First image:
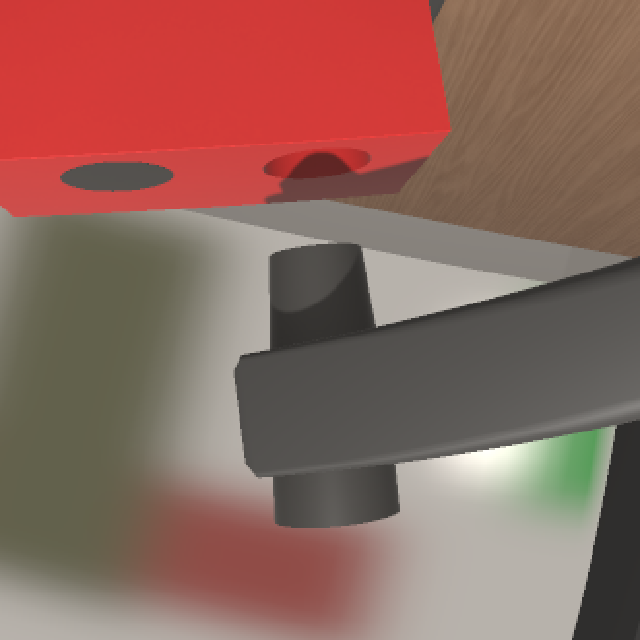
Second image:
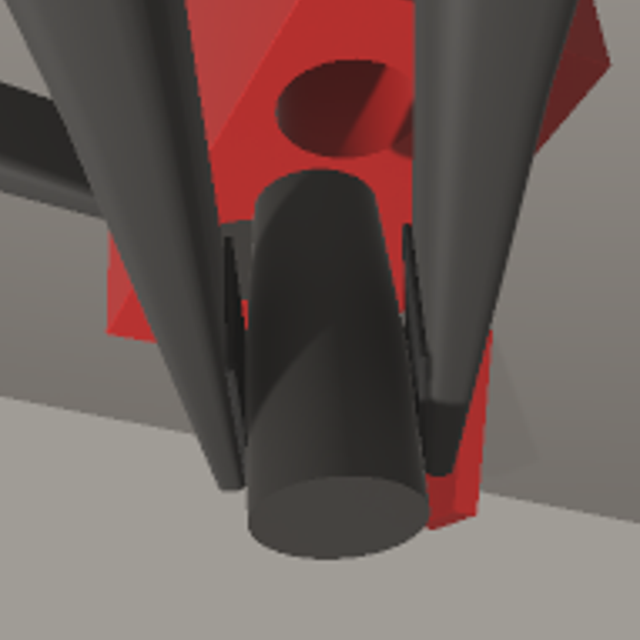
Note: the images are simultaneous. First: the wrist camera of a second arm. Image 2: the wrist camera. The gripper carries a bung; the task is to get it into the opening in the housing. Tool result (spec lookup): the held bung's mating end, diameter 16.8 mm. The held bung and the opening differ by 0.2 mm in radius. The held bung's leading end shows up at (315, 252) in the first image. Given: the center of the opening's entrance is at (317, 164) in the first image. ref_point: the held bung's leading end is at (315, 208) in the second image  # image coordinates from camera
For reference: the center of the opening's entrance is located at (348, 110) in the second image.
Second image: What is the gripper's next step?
Shift the bung 4.7 mm right. Then push it straight in.
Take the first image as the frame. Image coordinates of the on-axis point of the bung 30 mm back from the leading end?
(332, 455)
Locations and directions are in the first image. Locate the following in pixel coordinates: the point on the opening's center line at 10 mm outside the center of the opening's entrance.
(323, 226)
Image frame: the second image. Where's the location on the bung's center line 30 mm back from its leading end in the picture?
(333, 440)
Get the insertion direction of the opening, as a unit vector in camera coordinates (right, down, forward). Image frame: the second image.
[-0.06, -0.88, 0.47]
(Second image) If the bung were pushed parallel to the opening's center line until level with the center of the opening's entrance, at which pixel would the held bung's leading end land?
(308, 114)
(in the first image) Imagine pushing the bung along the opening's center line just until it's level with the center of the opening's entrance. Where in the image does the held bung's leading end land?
(306, 158)
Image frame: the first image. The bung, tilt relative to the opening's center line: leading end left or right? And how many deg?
Left, 0.3°
